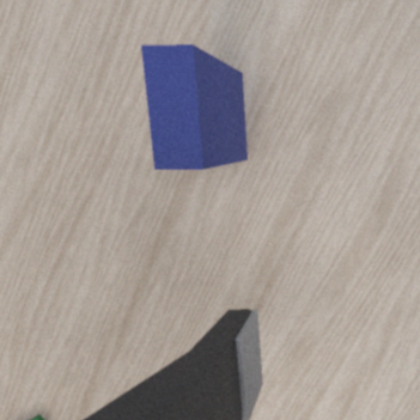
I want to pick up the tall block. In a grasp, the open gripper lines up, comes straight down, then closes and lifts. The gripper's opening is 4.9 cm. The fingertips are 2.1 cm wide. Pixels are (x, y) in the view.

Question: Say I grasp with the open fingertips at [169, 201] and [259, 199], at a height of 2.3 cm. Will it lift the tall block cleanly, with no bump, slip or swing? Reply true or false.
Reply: false
